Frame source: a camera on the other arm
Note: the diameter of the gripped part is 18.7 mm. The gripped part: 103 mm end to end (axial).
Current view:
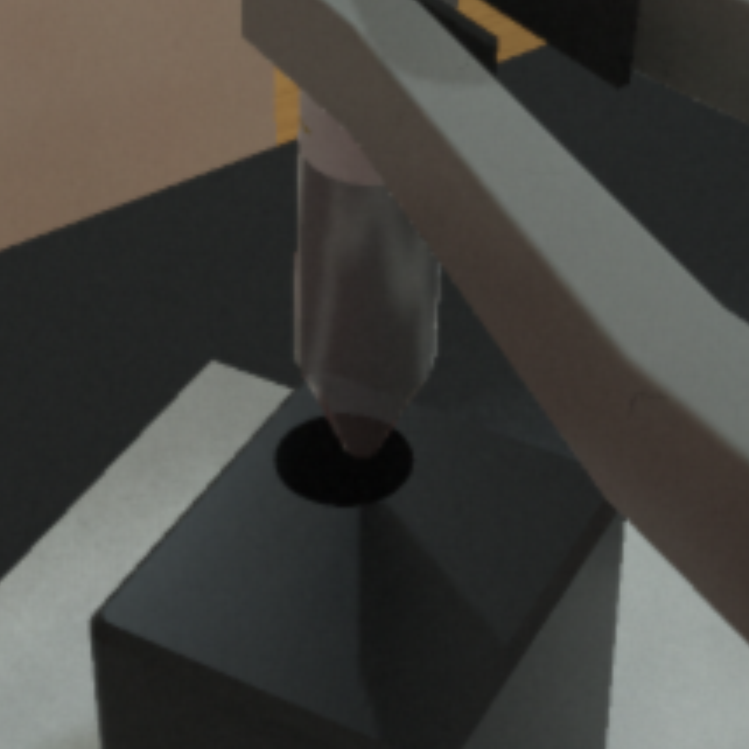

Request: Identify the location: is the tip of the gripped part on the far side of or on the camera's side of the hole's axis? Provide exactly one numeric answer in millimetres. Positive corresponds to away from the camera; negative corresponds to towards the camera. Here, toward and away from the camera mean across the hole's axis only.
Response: -3.0
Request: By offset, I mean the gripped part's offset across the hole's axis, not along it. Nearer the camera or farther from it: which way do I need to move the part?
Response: Farther from it.
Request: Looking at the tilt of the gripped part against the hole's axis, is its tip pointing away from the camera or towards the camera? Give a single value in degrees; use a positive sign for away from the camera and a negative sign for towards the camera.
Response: +2
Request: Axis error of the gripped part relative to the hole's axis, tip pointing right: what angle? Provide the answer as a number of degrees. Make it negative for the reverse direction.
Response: -2
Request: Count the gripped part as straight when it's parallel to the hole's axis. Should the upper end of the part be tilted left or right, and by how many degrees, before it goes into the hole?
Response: Left, 2 degrees
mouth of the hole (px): [343, 459]
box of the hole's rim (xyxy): [274, 413, 413, 506]
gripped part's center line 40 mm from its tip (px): [370, 214]
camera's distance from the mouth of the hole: 31.6 cm
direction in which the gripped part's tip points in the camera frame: [0.00, 0.83, 0.56]
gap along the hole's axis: 5.1 mm
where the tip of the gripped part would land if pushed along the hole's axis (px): [360, 473]
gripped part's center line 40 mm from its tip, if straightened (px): [361, 207]
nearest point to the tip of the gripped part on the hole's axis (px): [343, 431]
